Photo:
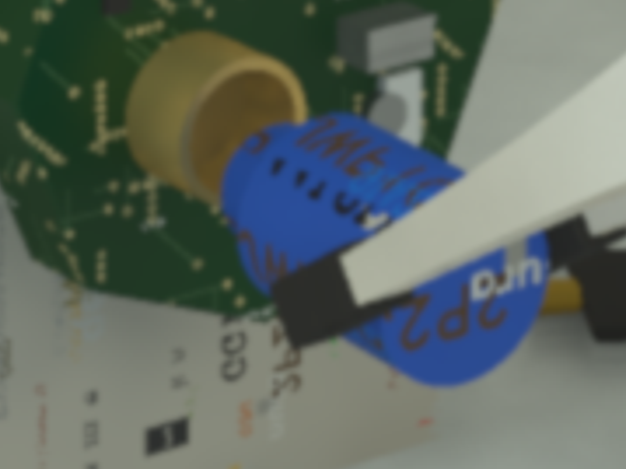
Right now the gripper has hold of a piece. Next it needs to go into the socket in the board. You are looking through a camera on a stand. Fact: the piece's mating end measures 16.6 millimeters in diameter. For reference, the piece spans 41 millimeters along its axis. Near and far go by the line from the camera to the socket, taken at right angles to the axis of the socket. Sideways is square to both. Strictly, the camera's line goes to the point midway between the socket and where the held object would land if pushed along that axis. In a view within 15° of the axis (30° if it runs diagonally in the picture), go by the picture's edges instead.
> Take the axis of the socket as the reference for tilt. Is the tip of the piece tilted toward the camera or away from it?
away
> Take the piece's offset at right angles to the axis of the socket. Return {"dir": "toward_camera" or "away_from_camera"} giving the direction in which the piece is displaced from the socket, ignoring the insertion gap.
{"dir": "away_from_camera"}
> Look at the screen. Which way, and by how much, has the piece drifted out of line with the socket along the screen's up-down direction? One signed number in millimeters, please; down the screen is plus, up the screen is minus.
+4.1 mm
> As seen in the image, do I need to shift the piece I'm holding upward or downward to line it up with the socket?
upward
